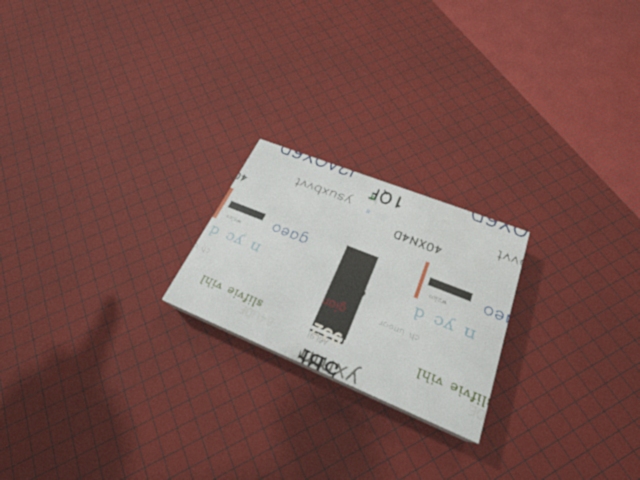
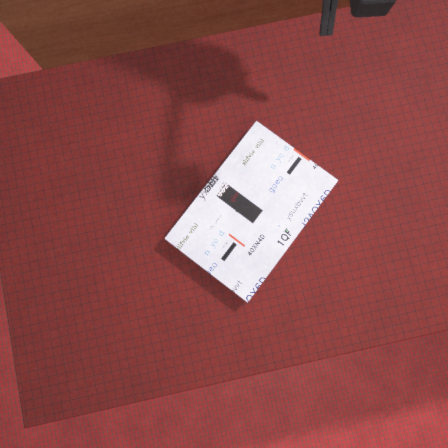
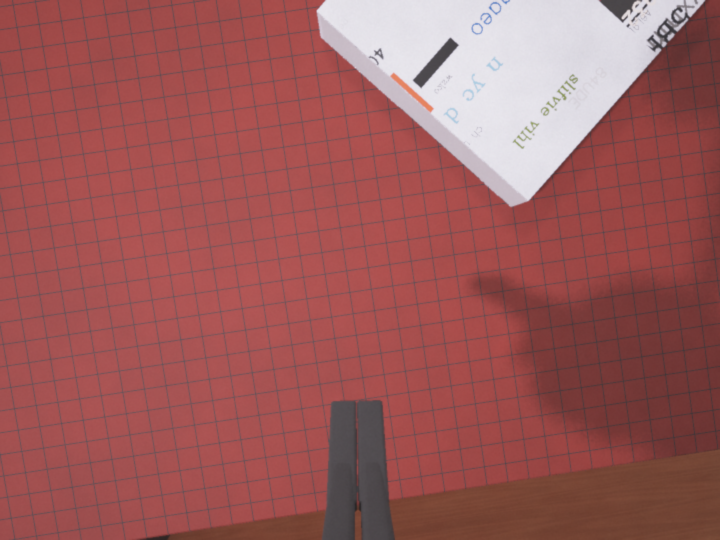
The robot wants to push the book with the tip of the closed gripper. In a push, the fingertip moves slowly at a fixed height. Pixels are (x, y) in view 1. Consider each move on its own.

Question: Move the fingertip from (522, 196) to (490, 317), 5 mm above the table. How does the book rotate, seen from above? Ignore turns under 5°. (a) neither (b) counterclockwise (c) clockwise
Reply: c

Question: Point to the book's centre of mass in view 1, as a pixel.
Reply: (349, 270)

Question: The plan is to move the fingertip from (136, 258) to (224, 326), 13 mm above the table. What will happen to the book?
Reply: It slides, and turns counterclockwise by about 15° (seen from above).

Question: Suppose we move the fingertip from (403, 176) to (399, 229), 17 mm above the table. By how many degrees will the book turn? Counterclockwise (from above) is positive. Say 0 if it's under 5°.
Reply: -11

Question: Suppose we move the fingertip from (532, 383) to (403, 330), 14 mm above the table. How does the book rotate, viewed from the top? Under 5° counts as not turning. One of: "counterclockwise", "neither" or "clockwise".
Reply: clockwise

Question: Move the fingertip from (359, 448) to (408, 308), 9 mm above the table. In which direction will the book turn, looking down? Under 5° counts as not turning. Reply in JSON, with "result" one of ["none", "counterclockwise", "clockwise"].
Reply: {"result": "counterclockwise"}

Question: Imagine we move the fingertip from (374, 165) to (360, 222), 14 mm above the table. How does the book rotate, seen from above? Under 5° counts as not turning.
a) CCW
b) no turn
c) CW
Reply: b

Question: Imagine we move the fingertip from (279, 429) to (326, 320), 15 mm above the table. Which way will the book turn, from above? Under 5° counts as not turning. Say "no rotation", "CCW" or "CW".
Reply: no rotation

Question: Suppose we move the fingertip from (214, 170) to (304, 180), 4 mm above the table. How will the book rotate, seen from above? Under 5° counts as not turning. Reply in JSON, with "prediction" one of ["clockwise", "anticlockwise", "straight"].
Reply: {"prediction": "clockwise"}

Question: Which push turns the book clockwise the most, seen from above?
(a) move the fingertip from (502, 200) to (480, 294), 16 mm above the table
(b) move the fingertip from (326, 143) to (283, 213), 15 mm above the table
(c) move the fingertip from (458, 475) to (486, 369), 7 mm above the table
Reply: (a)
